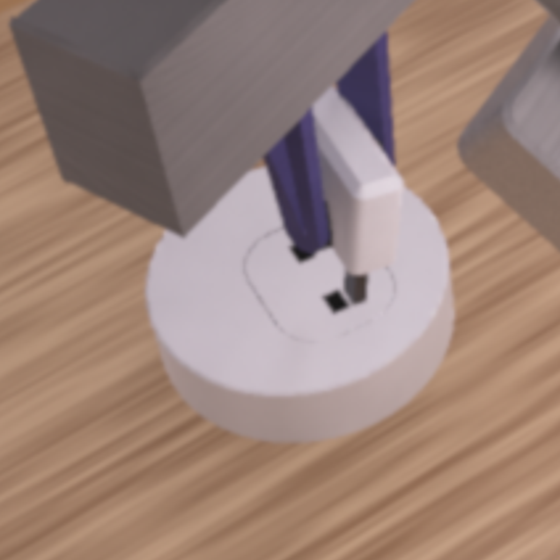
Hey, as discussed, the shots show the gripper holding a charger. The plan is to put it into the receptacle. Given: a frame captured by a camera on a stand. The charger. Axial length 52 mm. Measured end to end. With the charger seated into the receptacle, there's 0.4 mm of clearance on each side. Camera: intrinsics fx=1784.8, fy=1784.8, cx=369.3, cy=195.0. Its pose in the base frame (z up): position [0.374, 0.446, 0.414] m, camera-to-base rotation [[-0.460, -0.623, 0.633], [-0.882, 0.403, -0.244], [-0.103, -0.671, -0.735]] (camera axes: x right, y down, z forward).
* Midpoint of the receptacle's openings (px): x=318, y=276
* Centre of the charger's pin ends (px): x=337, y=269
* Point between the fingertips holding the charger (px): x=343, y=208
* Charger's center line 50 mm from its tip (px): x=345, y=138
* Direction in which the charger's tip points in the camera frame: [-0.06, 0.71, 0.70]
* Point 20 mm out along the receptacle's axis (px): x=310, y=230
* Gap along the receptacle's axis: 14 mm
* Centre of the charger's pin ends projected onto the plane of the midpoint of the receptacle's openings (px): x=343, y=302
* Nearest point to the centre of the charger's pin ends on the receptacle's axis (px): x=312, y=244
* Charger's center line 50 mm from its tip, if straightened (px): x=314, y=145

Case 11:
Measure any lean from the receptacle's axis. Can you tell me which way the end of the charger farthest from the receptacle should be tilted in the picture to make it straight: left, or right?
Left

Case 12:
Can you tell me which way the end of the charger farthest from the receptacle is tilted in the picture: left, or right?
Right

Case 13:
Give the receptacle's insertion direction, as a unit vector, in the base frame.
[0.00, 0.00, -1.00]

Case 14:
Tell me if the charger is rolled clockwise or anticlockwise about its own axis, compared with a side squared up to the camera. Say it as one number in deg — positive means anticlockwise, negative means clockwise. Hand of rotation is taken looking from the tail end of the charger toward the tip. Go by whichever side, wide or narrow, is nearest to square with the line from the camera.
28

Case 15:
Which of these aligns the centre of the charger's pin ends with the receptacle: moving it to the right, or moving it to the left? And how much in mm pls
Left, 5 mm

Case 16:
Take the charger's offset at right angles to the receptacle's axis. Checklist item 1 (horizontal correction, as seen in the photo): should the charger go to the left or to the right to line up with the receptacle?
Left

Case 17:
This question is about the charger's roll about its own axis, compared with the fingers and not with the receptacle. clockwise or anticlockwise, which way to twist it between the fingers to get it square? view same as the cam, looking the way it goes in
anticlockwise

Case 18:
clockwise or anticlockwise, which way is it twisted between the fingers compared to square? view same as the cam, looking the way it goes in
clockwise

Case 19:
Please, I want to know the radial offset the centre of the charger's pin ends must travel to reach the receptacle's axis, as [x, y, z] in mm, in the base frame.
[12.2, 1.6, 0.0]

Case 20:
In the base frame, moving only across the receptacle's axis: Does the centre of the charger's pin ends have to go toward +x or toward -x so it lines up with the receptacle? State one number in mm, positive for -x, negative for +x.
-12

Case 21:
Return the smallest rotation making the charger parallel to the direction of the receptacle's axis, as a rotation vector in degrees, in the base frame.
[-9, 2, 0]

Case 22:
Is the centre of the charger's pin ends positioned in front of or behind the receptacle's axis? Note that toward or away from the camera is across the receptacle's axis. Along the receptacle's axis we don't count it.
In front

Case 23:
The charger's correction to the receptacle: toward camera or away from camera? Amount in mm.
Away from camera, 11 mm.
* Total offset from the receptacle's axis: 12 mm
